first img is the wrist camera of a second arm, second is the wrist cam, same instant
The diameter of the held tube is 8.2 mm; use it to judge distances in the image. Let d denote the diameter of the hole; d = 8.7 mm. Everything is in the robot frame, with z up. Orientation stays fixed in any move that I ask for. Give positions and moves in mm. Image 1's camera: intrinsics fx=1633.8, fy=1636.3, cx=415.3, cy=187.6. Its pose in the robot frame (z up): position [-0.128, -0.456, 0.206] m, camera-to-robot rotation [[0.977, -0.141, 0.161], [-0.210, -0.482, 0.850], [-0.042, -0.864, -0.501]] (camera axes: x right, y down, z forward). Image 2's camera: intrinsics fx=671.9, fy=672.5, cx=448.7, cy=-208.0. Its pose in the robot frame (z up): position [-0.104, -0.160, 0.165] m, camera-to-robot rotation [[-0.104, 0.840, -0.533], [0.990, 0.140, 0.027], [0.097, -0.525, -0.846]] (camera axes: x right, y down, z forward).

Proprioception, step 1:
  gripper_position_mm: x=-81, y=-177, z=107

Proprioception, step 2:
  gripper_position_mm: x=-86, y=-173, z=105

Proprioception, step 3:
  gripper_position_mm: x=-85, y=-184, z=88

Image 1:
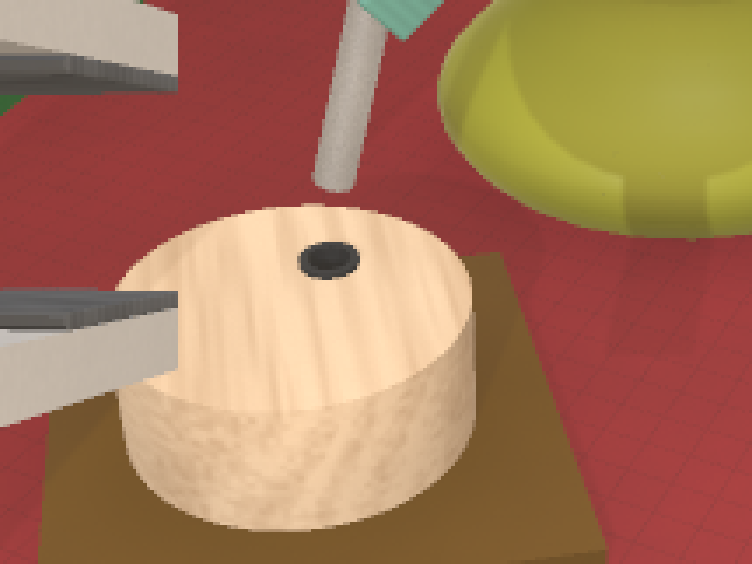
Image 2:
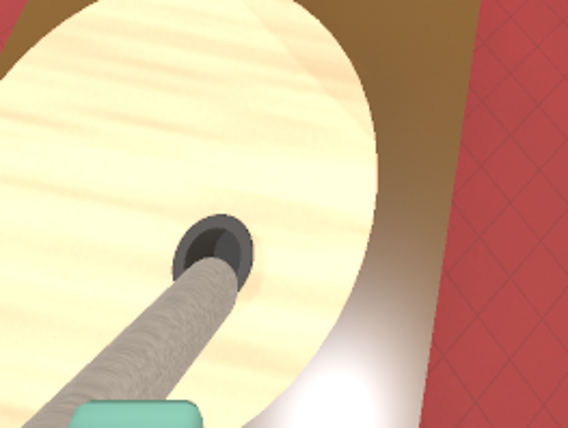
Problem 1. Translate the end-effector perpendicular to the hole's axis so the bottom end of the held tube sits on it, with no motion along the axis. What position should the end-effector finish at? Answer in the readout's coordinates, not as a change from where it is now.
x=-88, y=-187, z=88

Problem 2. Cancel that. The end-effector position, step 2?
x=-86, y=-173, z=105

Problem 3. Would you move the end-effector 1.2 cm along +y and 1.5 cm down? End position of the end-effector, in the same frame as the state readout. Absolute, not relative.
x=-85, y=-172, z=73
